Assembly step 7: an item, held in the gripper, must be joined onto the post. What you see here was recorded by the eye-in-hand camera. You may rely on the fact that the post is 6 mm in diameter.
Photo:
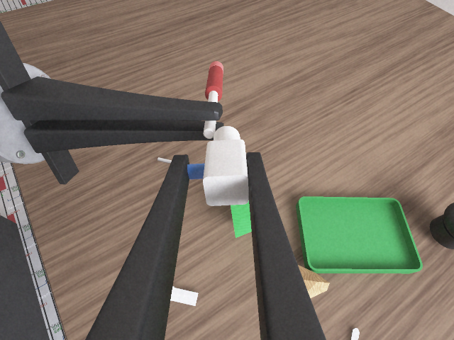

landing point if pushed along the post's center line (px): (226, 137)
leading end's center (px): (226, 137)
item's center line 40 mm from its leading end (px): (226, 189)
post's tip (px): (209, 134)
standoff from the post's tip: 0.1 mm
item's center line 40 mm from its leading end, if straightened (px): (226, 189)

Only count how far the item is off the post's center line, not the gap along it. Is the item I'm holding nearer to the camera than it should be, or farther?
It's farther than it should be.

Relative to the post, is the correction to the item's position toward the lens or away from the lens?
Toward the lens
